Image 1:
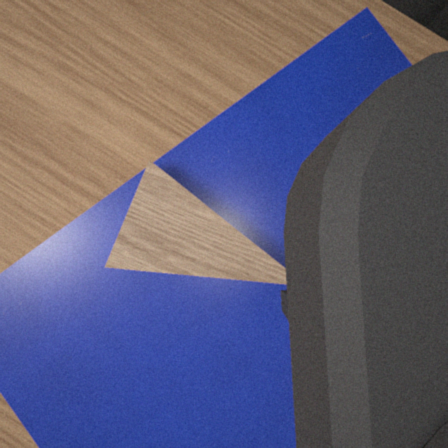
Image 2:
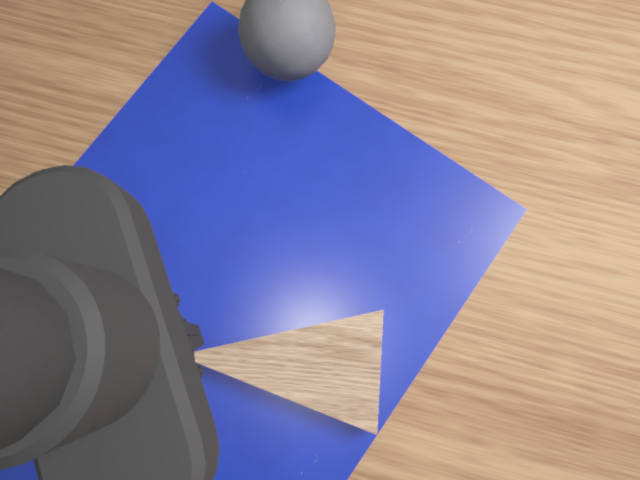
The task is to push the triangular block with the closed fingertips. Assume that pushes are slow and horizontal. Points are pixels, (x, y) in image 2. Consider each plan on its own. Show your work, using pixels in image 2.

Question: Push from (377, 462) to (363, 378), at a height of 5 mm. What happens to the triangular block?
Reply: Center of mass: (312, 364)
Looking along the push, its line passes 30 mm right of the center of mass.
Pushing on the right turns it counterclockwise.
Answer: It slides, and turns counterclockwise by about 20° (seen from above).

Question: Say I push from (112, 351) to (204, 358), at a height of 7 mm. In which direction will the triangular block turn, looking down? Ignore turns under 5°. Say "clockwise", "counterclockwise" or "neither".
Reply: Center of mass: (312, 364)
Looking along the push, its line passes 1 mm right of the center of mass.
That leaves almost no lever to turn it.
Answer: neither

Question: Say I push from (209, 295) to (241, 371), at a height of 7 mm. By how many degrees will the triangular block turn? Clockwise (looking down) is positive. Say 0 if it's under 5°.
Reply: Center of mass: (312, 364)
Looking along the push, its line passes 43 mm right of the center of mass.
Pushing on the right turns it counterclockwise.
Answer: -21

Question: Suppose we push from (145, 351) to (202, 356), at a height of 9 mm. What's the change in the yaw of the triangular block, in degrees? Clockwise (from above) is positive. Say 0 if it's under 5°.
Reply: Center of mass: (312, 364)
The line of the push goes through the center of mass.
That leaves almost no lever to turn it.
Answer: 0

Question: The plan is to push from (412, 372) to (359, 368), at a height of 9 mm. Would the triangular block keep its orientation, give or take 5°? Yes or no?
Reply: Center of mass: (312, 364)
The line of the push goes through the center of mass.
That leaves almost no lever to turn it.
Answer: Yes
